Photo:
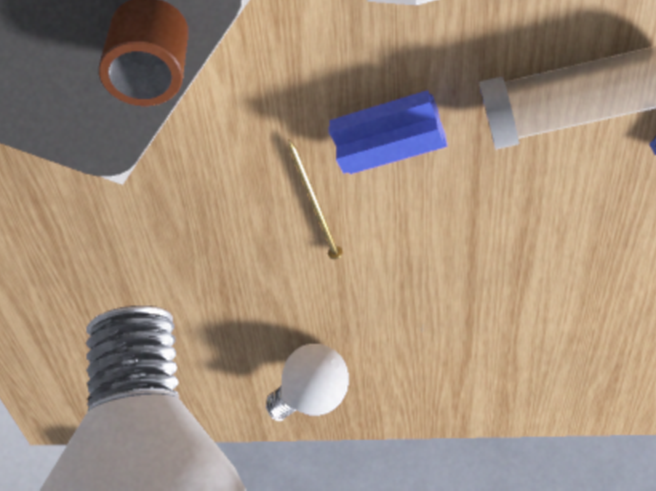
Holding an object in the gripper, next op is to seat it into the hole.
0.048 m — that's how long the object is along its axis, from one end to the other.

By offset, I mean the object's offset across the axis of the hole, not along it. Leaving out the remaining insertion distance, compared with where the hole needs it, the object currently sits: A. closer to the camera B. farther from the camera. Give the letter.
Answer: A

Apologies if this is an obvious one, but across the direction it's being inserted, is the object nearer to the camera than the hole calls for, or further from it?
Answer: nearer

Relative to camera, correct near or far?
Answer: Far

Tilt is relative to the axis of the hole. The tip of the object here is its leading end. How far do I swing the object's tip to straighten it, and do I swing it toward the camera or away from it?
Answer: 10.4°, away from the camera

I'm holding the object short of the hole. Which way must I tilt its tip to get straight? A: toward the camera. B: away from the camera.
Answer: B

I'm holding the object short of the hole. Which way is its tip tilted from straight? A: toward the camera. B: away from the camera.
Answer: A

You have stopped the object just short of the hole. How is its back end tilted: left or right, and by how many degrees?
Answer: Right, 10.5°

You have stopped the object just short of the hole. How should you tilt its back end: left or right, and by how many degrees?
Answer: Left, 10.5°

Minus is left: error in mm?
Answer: 6 mm
